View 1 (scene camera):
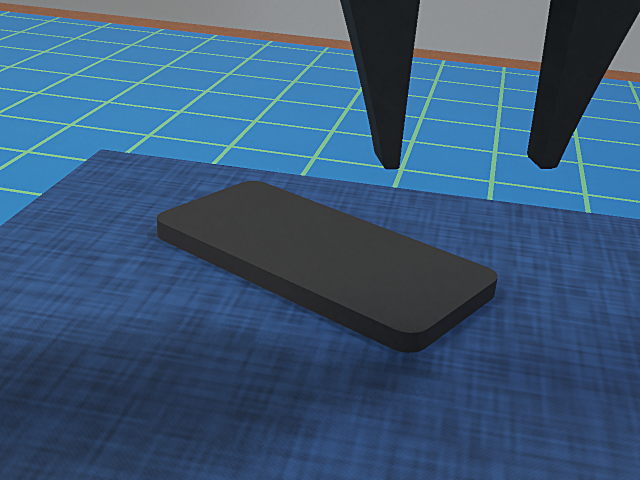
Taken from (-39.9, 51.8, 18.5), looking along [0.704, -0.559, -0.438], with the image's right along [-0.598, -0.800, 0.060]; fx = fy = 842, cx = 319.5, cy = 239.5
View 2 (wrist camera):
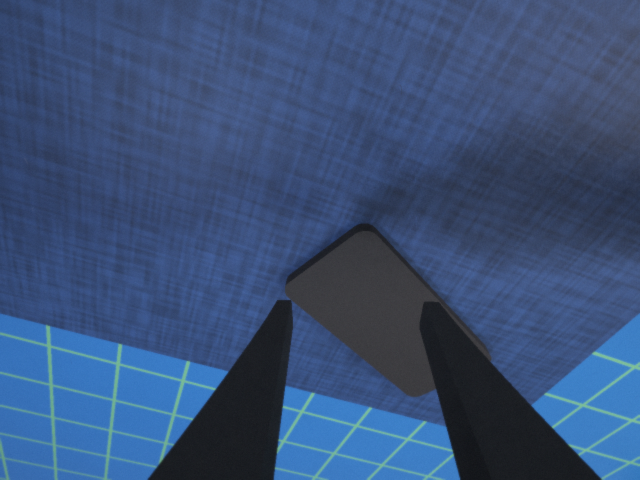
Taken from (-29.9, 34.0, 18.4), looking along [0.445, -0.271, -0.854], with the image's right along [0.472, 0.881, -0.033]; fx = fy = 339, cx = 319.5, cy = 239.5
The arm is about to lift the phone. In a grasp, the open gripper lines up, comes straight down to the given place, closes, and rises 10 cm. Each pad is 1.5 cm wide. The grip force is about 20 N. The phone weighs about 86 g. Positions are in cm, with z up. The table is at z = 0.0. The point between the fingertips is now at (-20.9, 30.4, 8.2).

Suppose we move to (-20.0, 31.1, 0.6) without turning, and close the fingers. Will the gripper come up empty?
Yes.

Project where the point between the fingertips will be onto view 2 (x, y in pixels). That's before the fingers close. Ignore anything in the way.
(364, 230)

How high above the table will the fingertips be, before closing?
0.6 cm

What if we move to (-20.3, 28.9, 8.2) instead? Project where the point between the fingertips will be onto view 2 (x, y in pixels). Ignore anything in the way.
(330, 334)

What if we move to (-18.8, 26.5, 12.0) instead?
(289, 459)

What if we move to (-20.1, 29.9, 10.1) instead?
(354, 368)

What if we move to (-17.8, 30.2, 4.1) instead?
(372, 299)
